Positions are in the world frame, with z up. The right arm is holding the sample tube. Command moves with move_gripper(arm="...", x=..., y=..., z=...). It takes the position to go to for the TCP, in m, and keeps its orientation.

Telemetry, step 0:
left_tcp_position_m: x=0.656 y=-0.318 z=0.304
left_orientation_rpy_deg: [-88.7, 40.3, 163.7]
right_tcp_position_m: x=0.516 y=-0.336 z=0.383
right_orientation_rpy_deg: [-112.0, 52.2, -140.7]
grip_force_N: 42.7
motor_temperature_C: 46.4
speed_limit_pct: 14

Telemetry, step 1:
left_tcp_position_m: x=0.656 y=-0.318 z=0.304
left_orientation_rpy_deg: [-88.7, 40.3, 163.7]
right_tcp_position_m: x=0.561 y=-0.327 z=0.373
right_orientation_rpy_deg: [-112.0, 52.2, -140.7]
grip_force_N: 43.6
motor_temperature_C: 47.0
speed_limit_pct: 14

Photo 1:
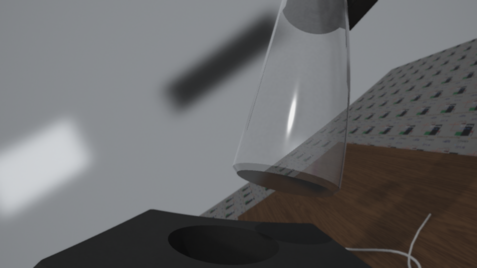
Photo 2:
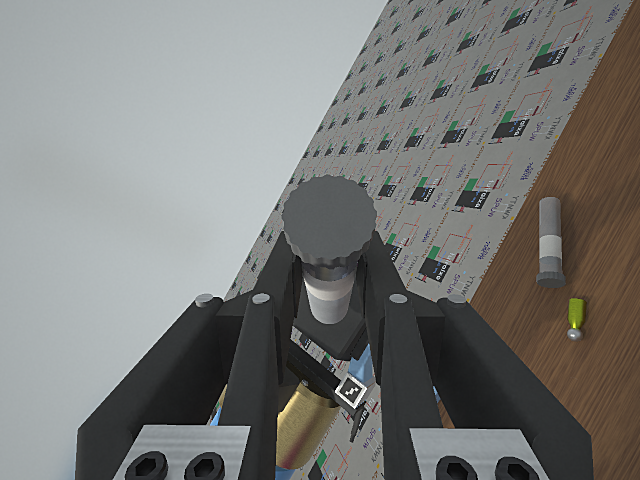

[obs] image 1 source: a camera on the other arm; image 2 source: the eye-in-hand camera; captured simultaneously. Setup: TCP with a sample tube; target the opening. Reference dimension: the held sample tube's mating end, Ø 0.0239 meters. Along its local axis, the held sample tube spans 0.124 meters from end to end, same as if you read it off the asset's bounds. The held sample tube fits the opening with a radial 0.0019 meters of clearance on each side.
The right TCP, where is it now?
x=0.561 y=-0.327 z=0.373
